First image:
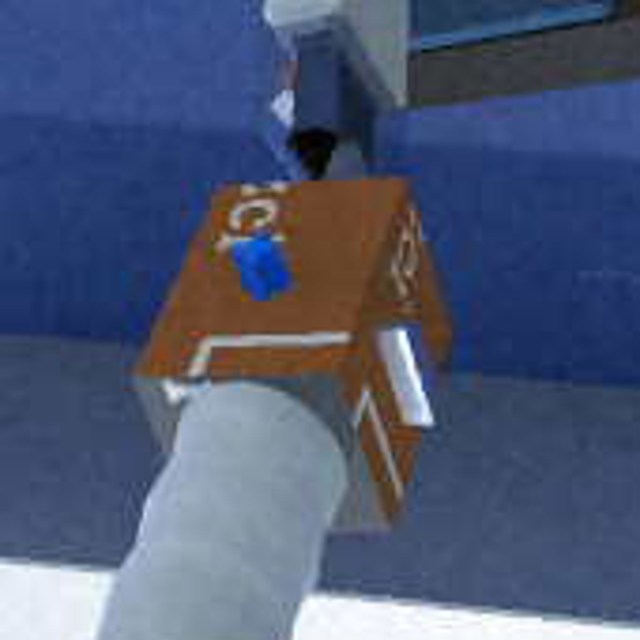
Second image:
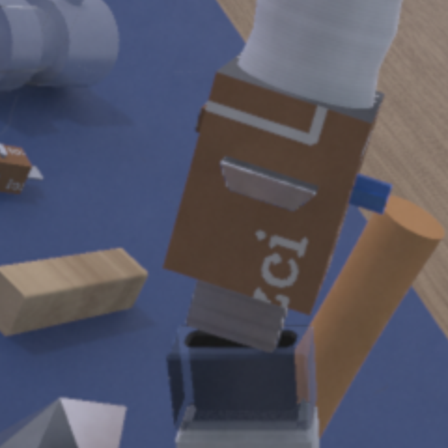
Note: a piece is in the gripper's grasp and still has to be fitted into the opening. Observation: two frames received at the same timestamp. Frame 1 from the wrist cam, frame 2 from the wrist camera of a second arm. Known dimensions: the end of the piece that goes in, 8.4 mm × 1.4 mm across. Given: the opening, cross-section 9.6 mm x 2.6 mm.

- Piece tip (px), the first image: (362, 190)
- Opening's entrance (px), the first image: (332, 173)
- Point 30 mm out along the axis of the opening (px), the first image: (316, 597)
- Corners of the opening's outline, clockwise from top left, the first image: (286, 136), (324, 128), (376, 208), (340, 215)
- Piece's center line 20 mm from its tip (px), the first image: (282, 405)
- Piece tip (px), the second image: (230, 336)
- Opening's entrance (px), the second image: (241, 338)
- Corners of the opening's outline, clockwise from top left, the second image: (191, 331), (294, 331), (291, 346), (186, 346)
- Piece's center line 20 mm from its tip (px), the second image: (292, 129)
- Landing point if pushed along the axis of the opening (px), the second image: (231, 349)
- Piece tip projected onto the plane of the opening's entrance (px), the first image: (363, 172)

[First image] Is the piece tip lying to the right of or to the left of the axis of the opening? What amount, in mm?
2.0 mm right

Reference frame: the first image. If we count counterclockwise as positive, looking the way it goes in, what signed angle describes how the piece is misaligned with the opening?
-4°

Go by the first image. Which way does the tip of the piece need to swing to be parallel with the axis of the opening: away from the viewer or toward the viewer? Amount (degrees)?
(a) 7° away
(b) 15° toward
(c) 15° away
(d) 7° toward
b

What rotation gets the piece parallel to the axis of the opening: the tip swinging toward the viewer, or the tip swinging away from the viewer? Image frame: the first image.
Toward

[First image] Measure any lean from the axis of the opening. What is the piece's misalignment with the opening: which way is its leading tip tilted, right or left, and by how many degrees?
Right, 13 degrees

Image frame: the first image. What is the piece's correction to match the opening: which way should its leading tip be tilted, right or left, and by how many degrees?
Left, 13 degrees

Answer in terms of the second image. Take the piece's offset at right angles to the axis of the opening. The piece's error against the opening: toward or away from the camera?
Toward

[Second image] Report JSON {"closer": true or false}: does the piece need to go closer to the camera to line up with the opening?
{"closer": false}
